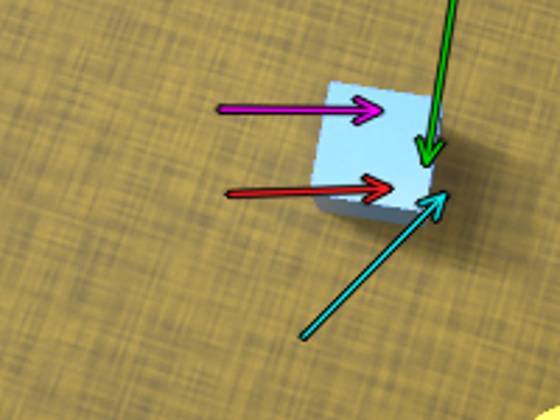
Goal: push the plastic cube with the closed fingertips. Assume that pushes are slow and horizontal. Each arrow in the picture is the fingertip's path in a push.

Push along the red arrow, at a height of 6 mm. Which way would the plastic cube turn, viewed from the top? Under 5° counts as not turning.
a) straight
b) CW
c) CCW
c
